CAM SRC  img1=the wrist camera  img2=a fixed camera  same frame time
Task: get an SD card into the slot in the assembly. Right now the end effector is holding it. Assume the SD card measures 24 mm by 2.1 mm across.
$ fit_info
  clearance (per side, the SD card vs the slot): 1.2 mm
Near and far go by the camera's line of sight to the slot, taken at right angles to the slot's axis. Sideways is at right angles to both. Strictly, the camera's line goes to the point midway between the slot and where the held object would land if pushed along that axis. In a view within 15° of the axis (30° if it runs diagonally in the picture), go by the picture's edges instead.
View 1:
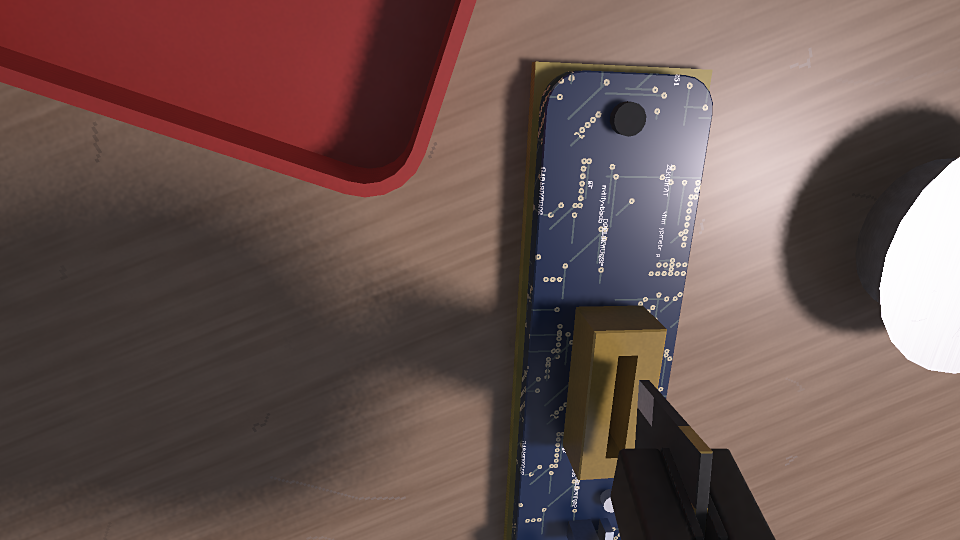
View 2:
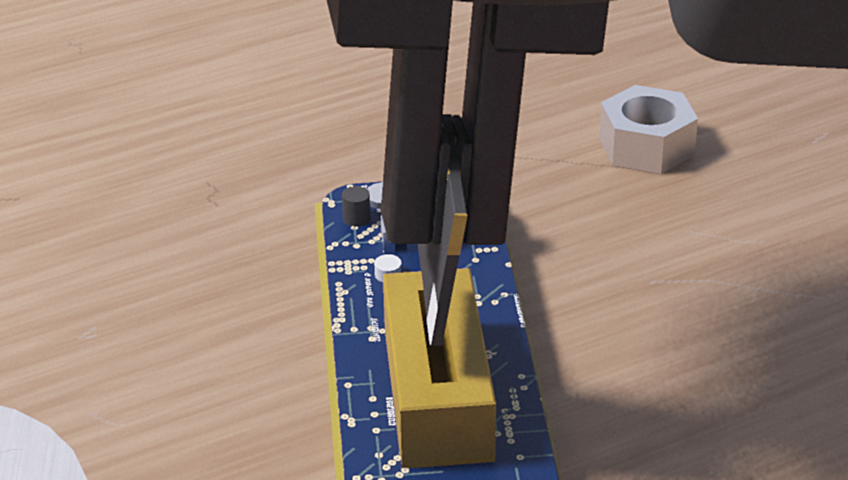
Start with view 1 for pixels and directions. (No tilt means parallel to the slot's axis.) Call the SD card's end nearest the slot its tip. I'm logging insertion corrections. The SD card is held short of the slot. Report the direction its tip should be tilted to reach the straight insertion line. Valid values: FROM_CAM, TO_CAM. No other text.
TO_CAM
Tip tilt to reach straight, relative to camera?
12° toward the camera.
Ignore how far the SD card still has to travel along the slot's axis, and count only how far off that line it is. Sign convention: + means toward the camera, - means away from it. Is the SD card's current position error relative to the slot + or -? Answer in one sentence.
The error is -.
